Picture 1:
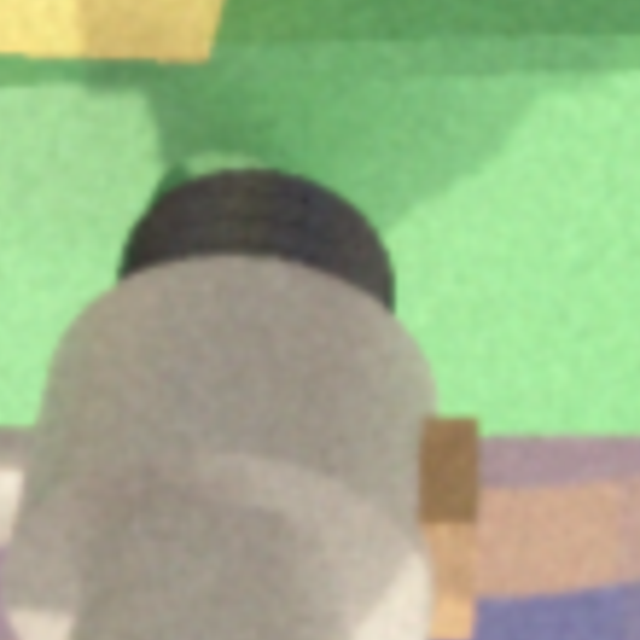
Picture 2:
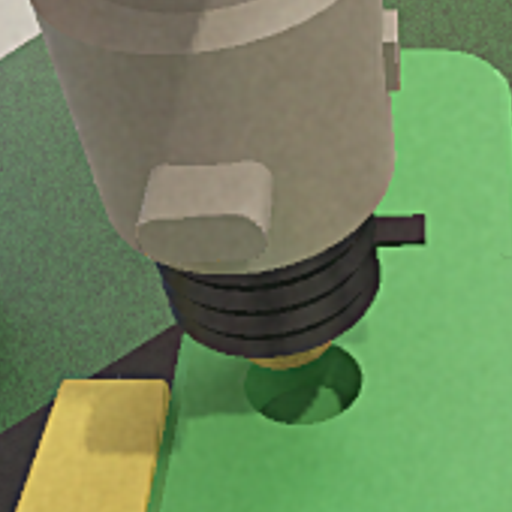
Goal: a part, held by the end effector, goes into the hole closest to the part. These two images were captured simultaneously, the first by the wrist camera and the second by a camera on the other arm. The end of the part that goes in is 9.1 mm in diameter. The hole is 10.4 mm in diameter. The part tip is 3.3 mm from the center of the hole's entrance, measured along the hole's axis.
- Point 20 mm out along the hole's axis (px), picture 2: [280, 192]
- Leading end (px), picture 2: [285, 331]
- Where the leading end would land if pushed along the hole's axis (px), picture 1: [265, 200]
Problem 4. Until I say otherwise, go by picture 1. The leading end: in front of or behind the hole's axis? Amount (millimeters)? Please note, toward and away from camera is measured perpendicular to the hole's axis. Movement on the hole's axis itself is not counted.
1.7 mm in front
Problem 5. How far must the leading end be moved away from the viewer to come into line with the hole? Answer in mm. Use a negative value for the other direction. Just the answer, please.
1.7
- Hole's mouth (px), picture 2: [303, 380]
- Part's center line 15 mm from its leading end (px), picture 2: [256, 194]
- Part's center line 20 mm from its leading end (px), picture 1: [238, 434]
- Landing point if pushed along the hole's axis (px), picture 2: [289, 358]
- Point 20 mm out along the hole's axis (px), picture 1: [210, 428]
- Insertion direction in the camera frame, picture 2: [0.00, 0.64, 0.77]
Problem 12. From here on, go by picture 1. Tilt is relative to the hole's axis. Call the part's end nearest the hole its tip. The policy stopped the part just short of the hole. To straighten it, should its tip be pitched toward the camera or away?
Its tip should be pitched toward the camera.
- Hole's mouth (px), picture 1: [224, 219]
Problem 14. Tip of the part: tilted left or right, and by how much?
Right by 3°
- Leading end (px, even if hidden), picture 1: [263, 232]
